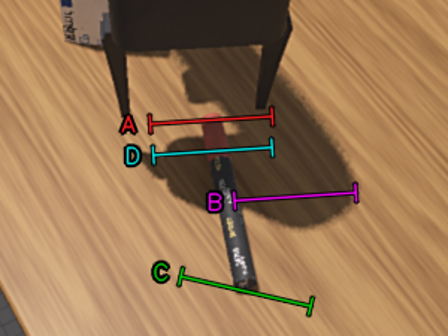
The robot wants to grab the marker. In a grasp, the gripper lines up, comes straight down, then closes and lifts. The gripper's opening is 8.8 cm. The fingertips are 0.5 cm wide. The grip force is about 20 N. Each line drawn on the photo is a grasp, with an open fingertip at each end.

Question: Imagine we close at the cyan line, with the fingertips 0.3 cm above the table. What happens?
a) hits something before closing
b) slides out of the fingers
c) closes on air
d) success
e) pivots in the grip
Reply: d
